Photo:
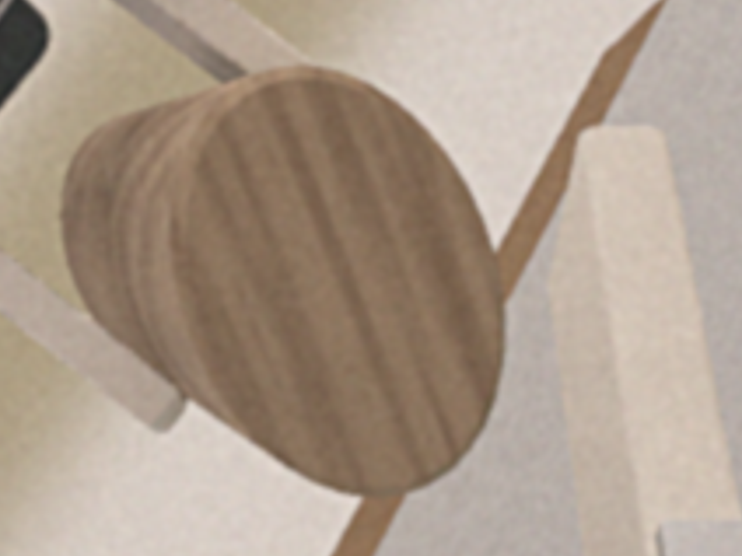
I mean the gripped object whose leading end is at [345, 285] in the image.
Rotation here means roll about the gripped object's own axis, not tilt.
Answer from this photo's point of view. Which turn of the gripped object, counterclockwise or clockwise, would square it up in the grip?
Counterclockwise
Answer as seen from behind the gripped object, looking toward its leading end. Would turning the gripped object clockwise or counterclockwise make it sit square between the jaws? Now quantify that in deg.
Clockwise, 28°
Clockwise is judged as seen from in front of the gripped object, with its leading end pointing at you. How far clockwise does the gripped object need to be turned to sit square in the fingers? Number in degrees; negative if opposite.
-28
